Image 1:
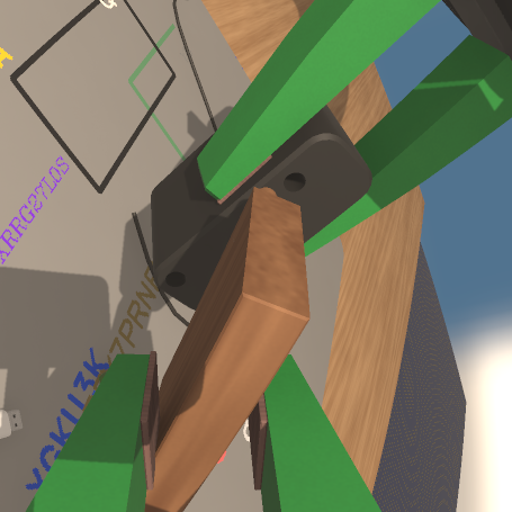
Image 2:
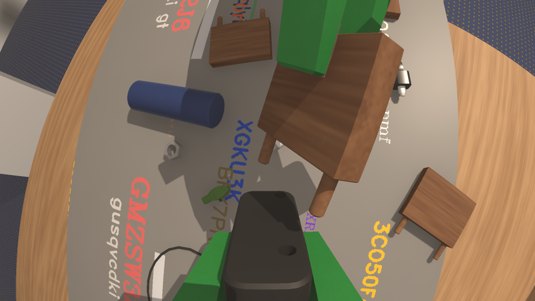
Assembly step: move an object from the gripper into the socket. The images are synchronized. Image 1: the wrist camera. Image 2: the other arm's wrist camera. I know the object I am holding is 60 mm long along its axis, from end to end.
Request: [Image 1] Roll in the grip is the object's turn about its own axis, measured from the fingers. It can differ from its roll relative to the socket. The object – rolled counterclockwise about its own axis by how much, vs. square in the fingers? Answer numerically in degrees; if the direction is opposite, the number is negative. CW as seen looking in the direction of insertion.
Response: -21
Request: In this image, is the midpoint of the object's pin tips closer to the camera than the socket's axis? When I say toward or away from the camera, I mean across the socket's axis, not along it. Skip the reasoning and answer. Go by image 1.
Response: No
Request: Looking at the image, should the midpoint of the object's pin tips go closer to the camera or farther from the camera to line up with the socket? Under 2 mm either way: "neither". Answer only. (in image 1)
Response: neither
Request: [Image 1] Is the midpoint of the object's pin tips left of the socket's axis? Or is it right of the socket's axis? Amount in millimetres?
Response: Left, 2.9 mm
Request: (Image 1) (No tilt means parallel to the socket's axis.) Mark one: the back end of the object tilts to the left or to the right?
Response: left
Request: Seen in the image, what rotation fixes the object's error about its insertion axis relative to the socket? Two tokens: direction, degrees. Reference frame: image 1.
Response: clockwise 24
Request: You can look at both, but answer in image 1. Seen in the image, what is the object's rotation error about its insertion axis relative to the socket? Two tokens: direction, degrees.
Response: anticlockwise 24
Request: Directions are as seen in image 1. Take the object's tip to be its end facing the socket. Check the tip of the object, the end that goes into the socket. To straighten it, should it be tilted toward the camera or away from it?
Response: Toward the camera
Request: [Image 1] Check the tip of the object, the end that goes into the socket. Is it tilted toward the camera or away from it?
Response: Away from it
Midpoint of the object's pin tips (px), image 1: (229, 271)
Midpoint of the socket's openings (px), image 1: (232, 233)
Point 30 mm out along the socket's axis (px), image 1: (249, 308)
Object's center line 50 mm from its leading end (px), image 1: (208, 396)
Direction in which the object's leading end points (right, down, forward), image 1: [0.12, -0.35, 0.93]
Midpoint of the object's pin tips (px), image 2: (284, 184)
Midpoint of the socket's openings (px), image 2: (283, 217)
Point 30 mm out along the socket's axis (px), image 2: (284, 146)
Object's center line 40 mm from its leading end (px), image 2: (317, 89)
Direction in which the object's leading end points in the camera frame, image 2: [-0.30, 0.93, 0.22]
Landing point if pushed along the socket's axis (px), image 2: (283, 213)
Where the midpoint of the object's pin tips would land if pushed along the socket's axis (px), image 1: (223, 239)
